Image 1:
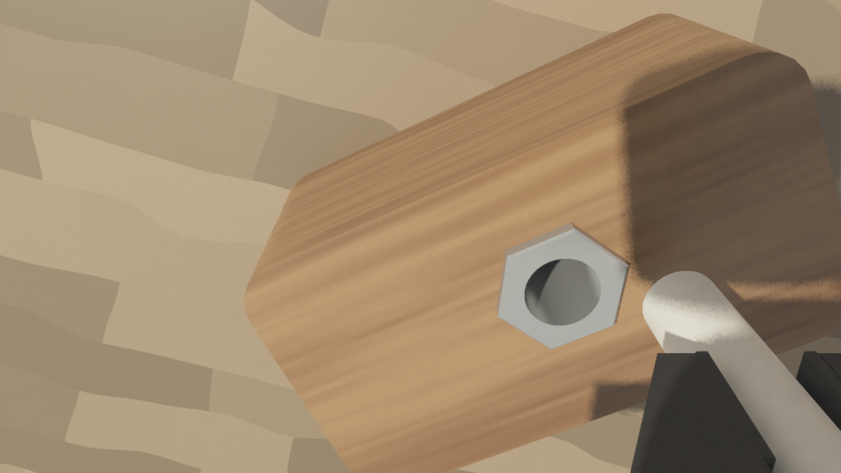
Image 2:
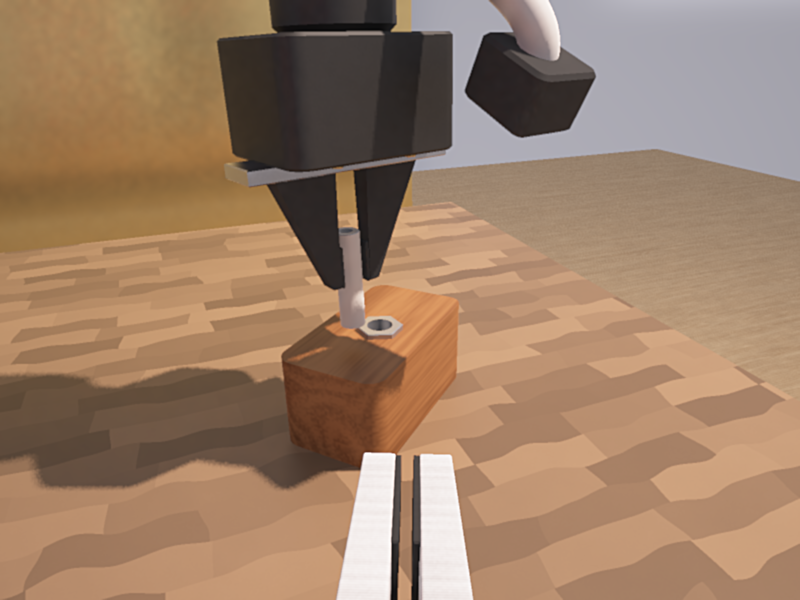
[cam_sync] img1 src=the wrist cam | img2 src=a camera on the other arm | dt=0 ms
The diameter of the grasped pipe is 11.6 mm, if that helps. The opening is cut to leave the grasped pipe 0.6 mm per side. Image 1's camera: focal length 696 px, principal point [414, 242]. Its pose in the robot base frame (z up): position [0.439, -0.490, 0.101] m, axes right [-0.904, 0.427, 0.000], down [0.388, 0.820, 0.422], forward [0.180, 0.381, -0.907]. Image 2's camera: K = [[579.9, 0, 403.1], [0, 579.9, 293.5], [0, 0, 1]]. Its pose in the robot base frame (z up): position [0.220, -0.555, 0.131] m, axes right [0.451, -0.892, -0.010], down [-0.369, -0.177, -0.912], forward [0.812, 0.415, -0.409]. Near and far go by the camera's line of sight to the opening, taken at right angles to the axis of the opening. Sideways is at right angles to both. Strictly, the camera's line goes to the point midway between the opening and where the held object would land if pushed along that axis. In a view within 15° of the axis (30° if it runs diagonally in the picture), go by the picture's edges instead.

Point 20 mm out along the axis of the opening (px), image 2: [378, 287]
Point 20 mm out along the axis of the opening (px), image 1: [590, 362]
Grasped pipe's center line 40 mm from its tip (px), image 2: [346, 242]
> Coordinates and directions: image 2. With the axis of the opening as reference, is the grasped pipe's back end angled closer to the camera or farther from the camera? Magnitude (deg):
0°
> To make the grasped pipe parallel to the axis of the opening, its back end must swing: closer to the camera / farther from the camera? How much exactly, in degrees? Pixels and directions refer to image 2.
0°
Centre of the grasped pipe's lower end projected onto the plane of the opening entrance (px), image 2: [353, 336]
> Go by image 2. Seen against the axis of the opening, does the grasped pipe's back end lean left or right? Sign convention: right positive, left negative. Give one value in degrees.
-1
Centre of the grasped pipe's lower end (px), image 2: [353, 323]
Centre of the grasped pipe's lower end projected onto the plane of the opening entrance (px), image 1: [664, 282]
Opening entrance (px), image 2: [379, 324]
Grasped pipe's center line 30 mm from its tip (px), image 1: [775, 435]
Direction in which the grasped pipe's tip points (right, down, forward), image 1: [-0.02, -0.43, 0.90]
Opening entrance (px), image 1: [562, 292]
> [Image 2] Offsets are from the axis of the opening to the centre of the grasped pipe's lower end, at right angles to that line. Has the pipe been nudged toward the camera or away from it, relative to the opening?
Toward it
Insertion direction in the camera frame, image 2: [0.01, 0.91, 0.41]
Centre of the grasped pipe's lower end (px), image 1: [679, 303]
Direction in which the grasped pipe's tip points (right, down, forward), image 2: [0.03, 0.91, 0.42]
